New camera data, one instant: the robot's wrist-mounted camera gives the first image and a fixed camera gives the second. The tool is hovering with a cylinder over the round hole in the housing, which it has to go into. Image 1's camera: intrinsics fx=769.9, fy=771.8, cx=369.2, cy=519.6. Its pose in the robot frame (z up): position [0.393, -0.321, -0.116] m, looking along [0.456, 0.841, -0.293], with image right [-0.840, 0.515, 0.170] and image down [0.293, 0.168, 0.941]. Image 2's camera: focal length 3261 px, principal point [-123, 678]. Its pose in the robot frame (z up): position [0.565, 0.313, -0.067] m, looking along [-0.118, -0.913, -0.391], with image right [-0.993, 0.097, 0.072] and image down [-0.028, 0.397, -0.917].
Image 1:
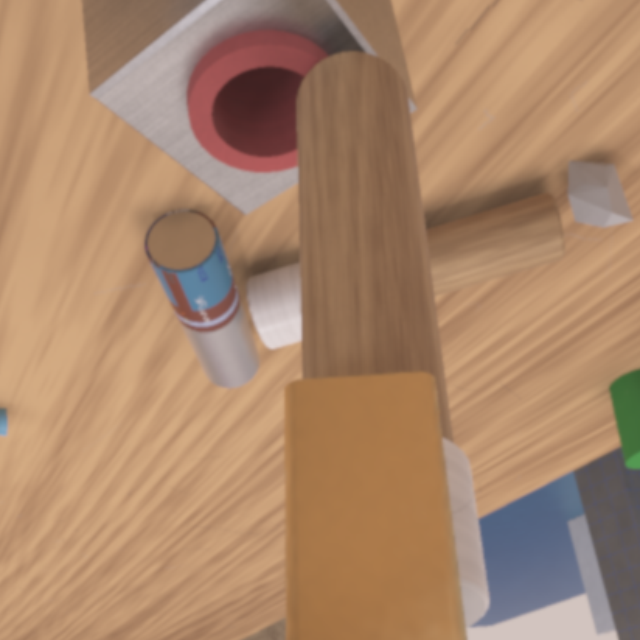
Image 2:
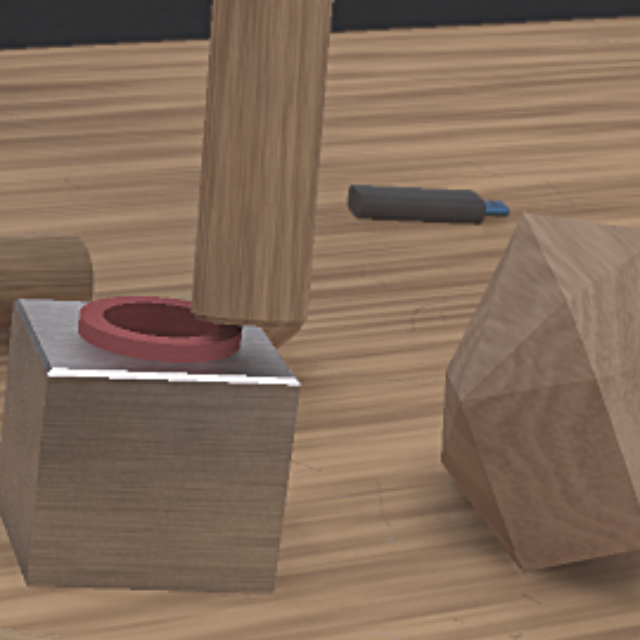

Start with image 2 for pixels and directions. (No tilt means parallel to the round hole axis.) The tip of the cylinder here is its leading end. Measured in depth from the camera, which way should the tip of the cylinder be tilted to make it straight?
Away from the camera
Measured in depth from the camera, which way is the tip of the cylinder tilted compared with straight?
Toward the camera
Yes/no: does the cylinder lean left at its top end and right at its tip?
yes
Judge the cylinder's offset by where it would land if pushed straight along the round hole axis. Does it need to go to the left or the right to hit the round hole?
left
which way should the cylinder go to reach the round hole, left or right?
left
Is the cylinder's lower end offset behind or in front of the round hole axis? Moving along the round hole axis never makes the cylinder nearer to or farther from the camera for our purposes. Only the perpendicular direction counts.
In front
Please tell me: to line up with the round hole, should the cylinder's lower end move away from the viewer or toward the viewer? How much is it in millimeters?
3 mm away
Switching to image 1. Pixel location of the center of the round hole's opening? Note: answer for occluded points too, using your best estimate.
[268, 114]
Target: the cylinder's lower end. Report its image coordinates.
[352, 104]
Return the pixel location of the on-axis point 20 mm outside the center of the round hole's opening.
[283, 205]
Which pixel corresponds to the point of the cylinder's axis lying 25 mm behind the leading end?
[359, 199]
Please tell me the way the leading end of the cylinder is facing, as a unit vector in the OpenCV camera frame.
[-0.06, -0.88, 0.47]
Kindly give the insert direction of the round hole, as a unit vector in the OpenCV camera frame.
[-0.17, -0.94, 0.29]
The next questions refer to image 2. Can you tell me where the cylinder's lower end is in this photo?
[248, 322]
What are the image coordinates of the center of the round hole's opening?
[161, 319]
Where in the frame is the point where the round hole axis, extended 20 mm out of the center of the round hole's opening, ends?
[173, 207]
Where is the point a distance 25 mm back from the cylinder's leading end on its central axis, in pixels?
[259, 176]
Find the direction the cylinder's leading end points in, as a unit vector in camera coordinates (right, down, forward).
[-0.05, 0.98, 0.18]
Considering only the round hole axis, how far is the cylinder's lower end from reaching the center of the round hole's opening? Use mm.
2 mm
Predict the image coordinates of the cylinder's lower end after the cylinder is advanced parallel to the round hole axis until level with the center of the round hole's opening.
[247, 333]
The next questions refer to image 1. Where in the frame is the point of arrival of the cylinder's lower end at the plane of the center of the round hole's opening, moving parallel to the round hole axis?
[350, 94]
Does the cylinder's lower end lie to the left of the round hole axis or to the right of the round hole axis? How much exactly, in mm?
15 mm right
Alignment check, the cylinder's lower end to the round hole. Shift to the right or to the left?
Left
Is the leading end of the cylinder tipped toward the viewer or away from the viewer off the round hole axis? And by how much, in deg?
11.3° away
